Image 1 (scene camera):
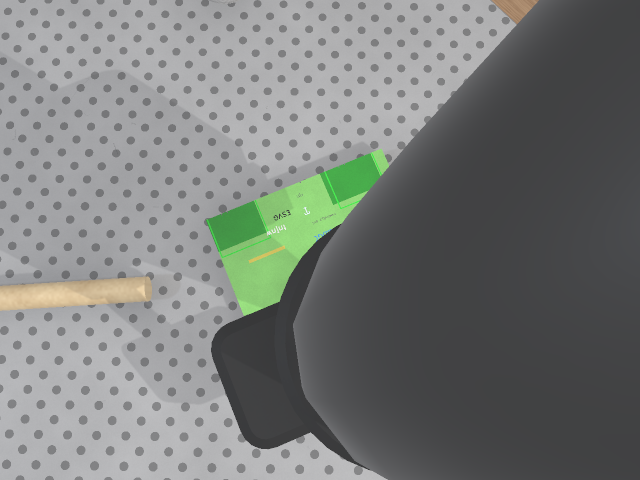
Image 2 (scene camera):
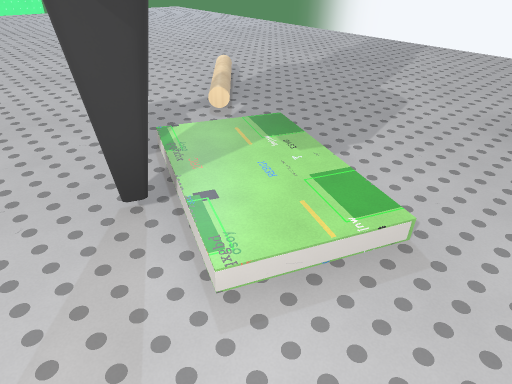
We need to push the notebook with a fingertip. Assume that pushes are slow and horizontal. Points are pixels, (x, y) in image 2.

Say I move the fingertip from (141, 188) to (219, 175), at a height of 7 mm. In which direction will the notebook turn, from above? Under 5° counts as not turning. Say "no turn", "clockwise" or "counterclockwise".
no turn
